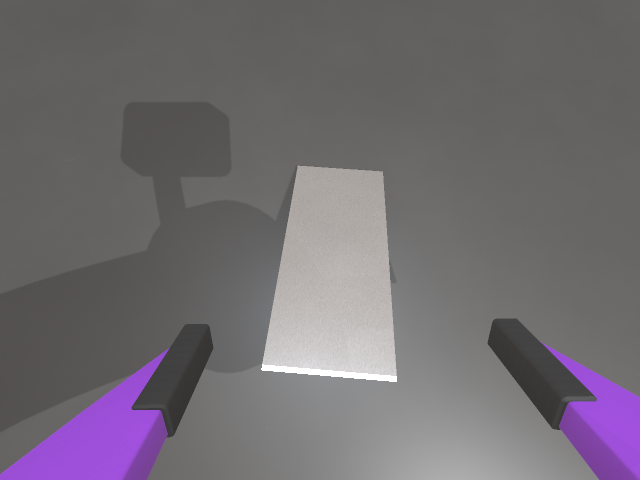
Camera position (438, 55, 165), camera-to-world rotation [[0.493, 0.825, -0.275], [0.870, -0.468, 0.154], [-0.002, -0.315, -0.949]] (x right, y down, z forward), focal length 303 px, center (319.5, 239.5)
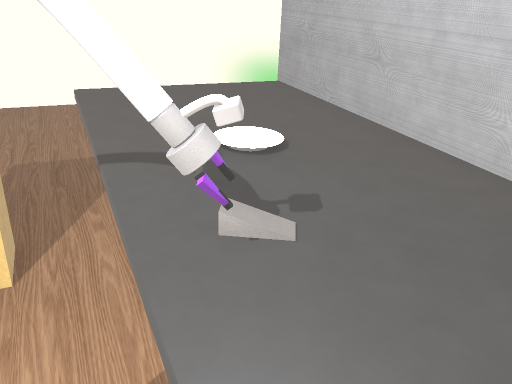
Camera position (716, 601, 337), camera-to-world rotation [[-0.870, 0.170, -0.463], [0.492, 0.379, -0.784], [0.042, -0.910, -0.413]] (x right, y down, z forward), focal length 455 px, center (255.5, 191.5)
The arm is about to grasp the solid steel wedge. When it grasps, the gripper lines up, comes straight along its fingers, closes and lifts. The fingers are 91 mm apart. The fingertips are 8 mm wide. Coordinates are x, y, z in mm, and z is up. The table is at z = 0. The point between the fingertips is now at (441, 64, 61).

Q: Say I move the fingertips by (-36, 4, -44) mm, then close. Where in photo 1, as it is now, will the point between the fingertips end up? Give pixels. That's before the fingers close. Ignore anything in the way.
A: (312, 265)

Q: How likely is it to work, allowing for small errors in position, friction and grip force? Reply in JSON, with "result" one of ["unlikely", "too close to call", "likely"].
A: {"result": "likely"}

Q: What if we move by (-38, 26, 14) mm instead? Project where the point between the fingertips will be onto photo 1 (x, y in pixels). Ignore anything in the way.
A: (361, 189)

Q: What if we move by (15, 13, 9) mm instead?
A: (417, 356)

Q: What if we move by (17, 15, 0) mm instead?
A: (419, 358)

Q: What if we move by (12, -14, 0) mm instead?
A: (331, 392)
